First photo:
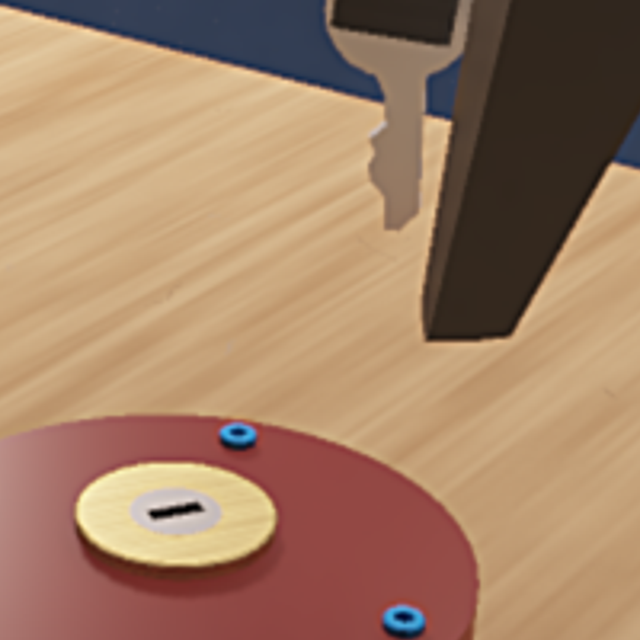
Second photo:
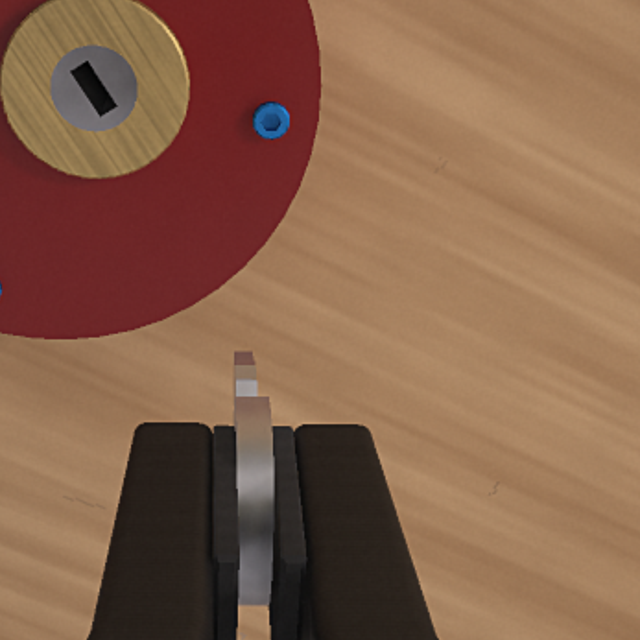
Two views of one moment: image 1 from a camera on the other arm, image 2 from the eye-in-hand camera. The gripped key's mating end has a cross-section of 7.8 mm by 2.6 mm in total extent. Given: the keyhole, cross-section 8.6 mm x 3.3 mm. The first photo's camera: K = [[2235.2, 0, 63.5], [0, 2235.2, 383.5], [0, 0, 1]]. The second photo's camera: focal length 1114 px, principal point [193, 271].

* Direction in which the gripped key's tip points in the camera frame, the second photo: [0.02, -0.36, 0.93]
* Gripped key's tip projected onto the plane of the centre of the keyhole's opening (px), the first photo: [373, 457]
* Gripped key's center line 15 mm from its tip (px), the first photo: [395, 132]
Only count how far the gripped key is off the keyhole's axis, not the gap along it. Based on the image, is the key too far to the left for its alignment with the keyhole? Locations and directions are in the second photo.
No
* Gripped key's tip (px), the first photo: [392, 227]
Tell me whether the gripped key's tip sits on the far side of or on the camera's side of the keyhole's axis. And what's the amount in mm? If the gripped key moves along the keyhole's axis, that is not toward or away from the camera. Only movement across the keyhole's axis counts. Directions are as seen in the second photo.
24.7 mm to the far side
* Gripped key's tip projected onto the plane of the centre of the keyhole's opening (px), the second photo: [236, 251]
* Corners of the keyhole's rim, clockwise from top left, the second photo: [69, 71], [87, 60], [117, 106], [100, 117]
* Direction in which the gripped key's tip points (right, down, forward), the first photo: [0.03, 0.89, 0.45]
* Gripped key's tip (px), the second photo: [243, 359]
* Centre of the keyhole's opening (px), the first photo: [175, 511]
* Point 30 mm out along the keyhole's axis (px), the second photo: [72, 142]
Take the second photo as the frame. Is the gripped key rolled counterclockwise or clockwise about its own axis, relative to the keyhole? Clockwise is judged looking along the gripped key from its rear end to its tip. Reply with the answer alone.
Clockwise
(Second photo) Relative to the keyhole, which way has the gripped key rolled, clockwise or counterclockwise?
Clockwise
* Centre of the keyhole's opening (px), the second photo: [94, 88]
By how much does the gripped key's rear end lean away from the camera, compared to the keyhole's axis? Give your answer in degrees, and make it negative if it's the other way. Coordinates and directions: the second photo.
-2
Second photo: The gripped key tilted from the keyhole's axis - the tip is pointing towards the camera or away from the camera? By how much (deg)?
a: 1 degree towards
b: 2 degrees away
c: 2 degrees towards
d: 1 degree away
b
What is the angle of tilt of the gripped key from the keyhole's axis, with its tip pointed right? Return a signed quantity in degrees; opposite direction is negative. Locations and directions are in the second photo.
0
